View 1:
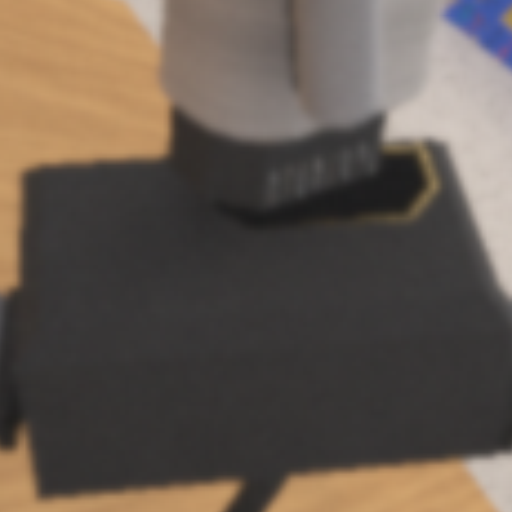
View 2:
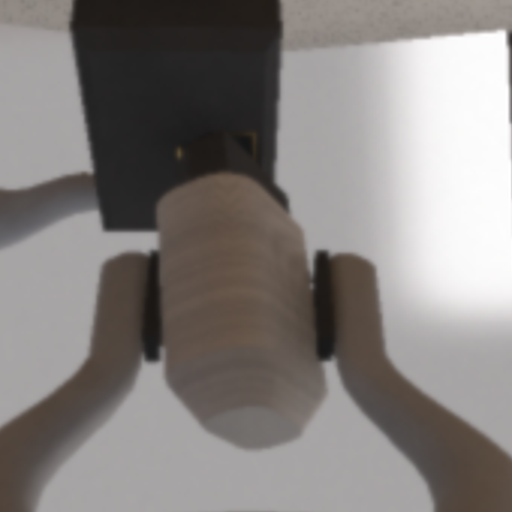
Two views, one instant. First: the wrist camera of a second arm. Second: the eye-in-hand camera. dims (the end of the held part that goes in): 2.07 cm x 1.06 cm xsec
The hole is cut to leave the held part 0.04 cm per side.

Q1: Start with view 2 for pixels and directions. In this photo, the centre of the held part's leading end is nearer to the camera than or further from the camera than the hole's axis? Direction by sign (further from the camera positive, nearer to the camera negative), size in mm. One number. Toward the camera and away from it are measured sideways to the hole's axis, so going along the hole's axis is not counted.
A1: -3.3
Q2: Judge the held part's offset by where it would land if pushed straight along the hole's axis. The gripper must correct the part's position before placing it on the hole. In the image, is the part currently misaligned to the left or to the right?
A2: To the right
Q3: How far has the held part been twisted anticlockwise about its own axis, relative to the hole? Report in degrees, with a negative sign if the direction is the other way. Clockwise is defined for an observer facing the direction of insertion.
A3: 30.9
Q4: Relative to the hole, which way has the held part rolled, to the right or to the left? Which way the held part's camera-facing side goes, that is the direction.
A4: left
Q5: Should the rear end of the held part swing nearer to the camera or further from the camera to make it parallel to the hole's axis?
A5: nearer
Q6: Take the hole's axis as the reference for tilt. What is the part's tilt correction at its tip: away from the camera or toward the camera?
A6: The tip needs 6.3° away from the camera.
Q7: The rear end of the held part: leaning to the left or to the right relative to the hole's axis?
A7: right
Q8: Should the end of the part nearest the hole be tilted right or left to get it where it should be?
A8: right
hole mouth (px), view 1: x=322, y=186
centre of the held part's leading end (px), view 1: x=286, y=167
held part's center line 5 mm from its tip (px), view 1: x=291, y=122
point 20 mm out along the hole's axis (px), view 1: x=326, y=2
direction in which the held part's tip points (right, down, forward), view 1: [-0.12, 0.81, 0.58]
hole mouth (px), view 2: x=217, y=182
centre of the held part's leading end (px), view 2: x=228, y=174
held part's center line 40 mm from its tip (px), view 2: x=252, y=409
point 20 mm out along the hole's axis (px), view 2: x=218, y=280
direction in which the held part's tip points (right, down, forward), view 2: [-0.14, -0.83, 0.55]
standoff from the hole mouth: 1.4 mm
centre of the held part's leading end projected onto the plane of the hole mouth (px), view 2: x=228, y=168
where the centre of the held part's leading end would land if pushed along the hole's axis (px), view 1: x=286, y=179
